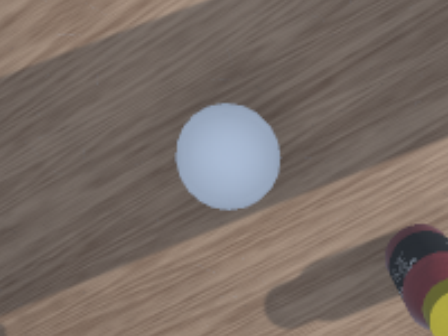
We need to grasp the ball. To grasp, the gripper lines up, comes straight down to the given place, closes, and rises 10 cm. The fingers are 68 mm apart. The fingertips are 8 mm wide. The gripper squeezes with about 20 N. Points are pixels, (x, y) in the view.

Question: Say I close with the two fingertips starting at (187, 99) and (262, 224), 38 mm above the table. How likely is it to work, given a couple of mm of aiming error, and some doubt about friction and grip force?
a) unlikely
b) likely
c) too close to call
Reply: c
